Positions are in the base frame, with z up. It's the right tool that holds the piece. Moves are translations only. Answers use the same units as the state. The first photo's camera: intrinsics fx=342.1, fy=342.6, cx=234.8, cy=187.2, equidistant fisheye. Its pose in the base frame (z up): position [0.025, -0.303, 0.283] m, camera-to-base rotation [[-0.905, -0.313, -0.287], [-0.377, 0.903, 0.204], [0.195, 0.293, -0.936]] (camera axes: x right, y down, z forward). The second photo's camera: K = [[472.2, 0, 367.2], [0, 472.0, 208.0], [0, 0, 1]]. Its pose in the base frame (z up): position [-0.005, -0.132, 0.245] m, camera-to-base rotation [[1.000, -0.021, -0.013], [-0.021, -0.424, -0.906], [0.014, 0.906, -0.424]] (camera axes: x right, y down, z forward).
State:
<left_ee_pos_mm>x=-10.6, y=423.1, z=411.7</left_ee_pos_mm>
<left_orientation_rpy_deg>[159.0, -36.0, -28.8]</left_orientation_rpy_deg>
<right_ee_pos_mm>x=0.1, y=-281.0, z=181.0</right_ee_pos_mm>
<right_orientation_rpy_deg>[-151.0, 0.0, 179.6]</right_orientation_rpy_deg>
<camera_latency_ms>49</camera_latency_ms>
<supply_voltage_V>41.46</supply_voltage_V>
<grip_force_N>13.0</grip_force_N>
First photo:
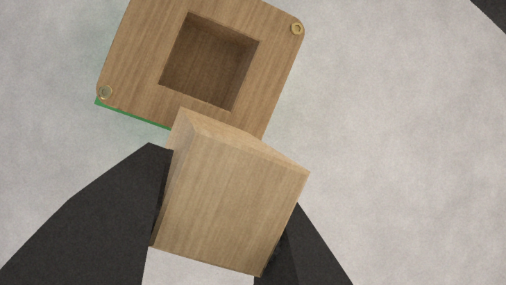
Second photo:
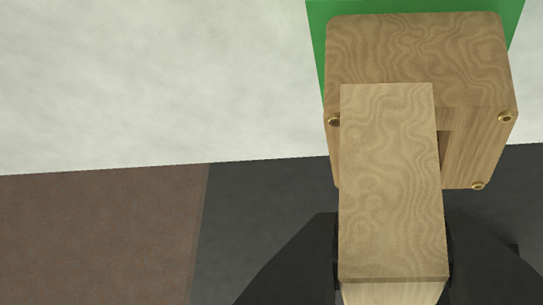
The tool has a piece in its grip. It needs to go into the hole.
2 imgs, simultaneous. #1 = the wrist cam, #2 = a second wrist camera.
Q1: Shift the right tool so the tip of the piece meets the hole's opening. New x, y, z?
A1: x=11.2, y=-320.3, z=177.3

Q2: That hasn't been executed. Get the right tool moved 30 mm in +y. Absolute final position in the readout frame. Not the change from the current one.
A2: x=0.1, y=-251.0, z=181.0
